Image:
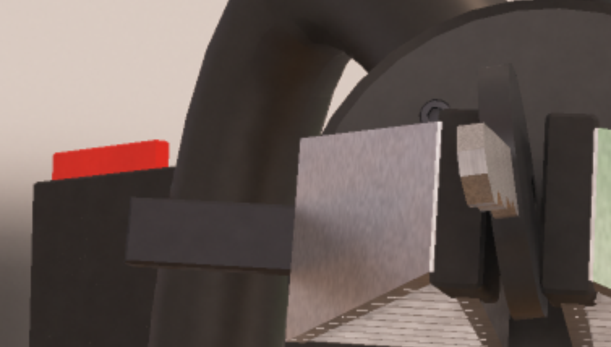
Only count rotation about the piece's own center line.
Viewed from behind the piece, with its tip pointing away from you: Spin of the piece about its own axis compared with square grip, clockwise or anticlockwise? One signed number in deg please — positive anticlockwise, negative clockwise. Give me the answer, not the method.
-10

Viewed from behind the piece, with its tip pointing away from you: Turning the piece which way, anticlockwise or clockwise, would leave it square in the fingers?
Anticlockwise
